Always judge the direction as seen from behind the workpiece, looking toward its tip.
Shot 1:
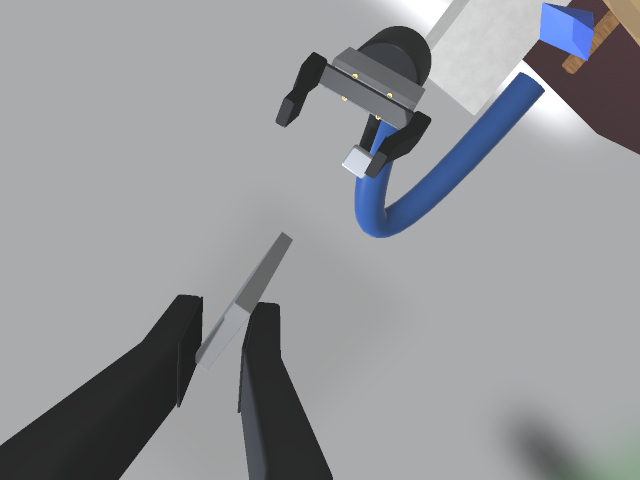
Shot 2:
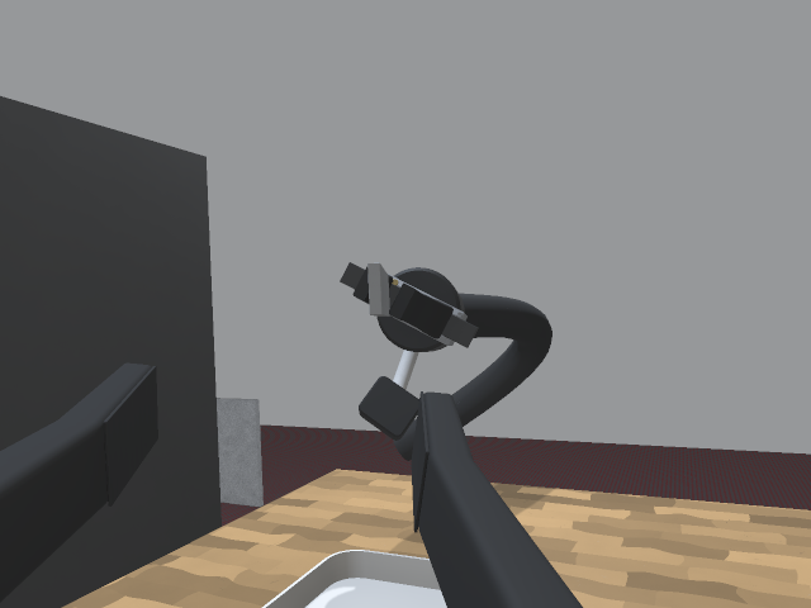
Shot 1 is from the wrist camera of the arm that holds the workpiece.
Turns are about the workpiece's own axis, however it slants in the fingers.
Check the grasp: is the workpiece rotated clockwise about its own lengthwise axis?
Yes
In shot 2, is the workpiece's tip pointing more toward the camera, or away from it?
Toward
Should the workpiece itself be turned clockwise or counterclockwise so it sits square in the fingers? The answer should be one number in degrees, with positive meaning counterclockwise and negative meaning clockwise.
30
